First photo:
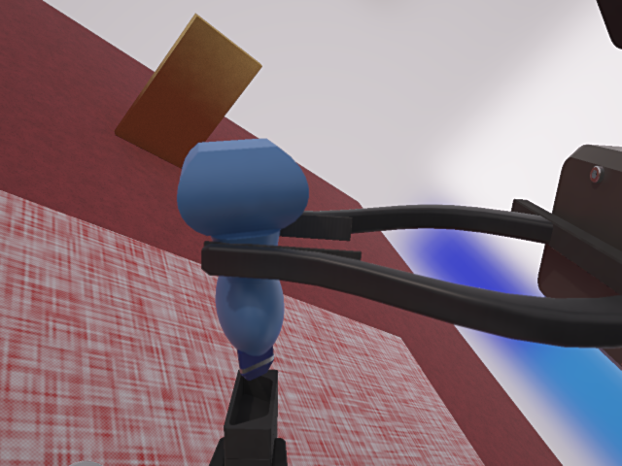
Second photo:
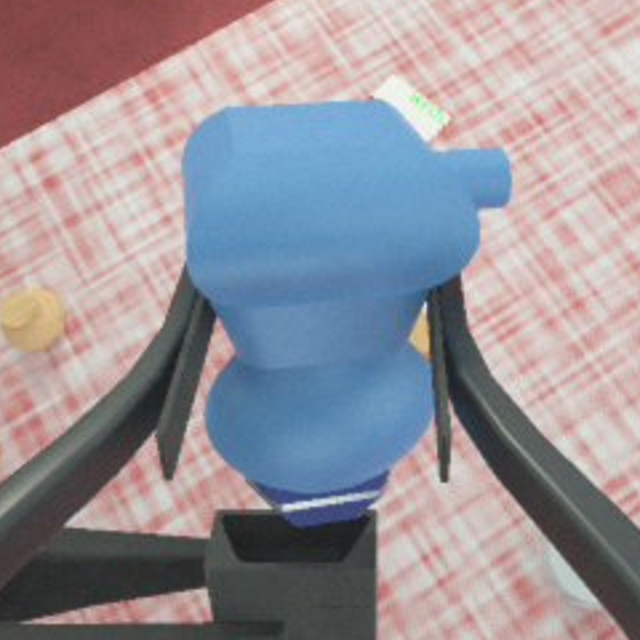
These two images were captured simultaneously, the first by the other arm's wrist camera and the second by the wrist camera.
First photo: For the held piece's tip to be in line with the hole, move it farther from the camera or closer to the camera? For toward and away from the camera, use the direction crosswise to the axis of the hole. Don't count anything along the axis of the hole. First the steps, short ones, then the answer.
The first photo: leading end at [255, 364], hole at [253, 396]
The second photo: leading end at [326, 508], hole at [293, 538]
Let g be the gap along the axis, d the offset away from the first photo's camera, and s the offset to the right in the first photo
s ≈ 0.6 mm
In the first photo it looks 8.9 mm out along the axis: 0.81 g + 0.58 d = 8.9
In the second photo it looks 5.5 mm across the axis (right is positive): 1.0 d - 0.02 s = 5.5
Solving: g = 7.0 mm, d = 5.5 mm
=> Closer
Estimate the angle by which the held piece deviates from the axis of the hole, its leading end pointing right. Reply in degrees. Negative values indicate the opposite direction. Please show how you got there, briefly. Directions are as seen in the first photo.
Leading end at [255, 364]
50 mm back along its center line: [240, 198]
If it were straight, that would be at [254, 198]
The difference has a component of 14.1 px left
At about 3.81 px/mm, that's 14.1 / 3.81 = 3.7 mm
Its rear end leans asin(3.7 / 50) = 4° that way, so its leading end points right
=> 4
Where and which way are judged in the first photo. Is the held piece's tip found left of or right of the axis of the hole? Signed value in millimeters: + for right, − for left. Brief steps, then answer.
Leading end at [255, 364], hole at [253, 396]
Gap along the axis ≈ 6.9 mm
Pushed straight in, it lands at [255, 384]
Its miss has a component of 2.1 px right
Scale that way ≈ 3.44 px/mm
Offset = 2.1 / 3.44 = 0.6 mm
=> 0.6
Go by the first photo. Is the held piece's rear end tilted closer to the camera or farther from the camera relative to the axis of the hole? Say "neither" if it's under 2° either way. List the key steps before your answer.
Leading end at [255, 364]
50 mm back along its center line: [240, 198]
If it were straight, that would be at [254, 198]
The difference has a component of 0.5 px farther from the camera
At about 0.86 px/mm, that's 0.5 / 0.86 = 0.6 mm
Its rear end leans asin(0.6 / 50) = 1° that way, so its leading end points closer to the camera
=> neither
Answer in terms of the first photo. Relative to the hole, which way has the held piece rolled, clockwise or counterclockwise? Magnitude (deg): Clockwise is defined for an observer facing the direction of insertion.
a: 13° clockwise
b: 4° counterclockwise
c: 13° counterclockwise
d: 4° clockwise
c
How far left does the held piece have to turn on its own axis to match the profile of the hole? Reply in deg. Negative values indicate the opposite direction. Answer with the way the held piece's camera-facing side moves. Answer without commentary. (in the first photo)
13
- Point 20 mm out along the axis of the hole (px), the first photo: [252, 334]
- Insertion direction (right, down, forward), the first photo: [-0.03, 0.96, 0.29]
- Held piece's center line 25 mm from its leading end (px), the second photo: [322, 381]
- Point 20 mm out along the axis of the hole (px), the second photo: [287, 449]
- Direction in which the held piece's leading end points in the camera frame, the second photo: [-0.01, 0.89, 0.46]
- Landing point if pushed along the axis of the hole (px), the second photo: [327, 537]
